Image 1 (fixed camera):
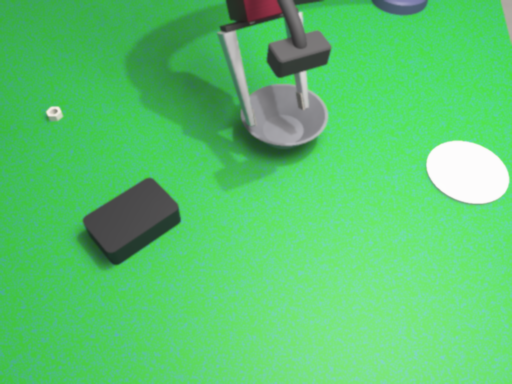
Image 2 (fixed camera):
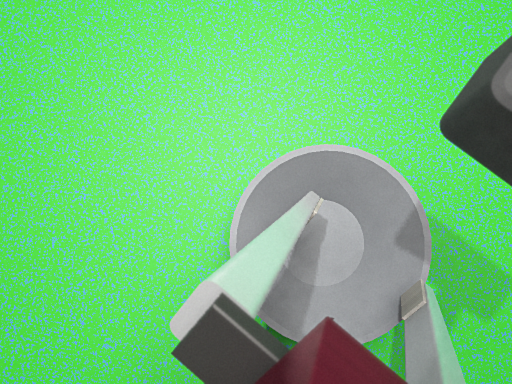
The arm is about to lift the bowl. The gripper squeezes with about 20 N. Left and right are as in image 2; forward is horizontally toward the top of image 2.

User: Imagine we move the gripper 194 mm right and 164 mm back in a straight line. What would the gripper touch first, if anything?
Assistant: Nothing
